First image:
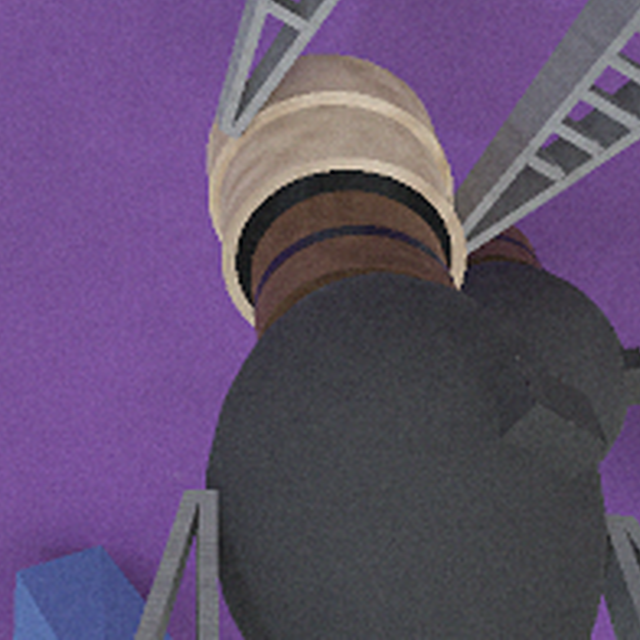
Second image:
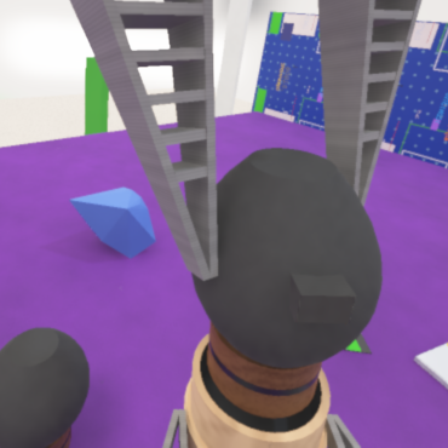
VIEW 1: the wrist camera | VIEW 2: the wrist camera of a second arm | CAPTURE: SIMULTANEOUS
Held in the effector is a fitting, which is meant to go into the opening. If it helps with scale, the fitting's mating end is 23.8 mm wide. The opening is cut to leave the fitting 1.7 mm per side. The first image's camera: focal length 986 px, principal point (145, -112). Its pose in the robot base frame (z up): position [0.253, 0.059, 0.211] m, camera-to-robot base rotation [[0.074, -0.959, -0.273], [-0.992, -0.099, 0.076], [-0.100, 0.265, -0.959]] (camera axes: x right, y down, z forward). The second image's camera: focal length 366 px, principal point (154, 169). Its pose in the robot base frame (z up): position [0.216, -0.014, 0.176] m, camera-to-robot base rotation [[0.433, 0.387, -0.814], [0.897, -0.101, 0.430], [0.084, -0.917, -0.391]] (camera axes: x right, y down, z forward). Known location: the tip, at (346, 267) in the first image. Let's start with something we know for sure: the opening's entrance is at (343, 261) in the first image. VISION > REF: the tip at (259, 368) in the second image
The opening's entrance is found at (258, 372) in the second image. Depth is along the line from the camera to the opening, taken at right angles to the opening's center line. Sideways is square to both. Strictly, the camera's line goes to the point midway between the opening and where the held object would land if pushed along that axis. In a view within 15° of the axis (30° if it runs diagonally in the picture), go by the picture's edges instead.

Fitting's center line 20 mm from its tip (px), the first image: (374, 398)
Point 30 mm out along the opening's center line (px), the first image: (388, 472)
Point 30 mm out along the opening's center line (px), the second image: (275, 264)
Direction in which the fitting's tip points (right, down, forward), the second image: [-0.01, 0.93, 0.37]
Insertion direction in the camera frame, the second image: [-0.01, 0.93, 0.37]
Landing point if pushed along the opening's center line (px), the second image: (258, 373)
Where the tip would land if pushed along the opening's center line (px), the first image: (344, 260)
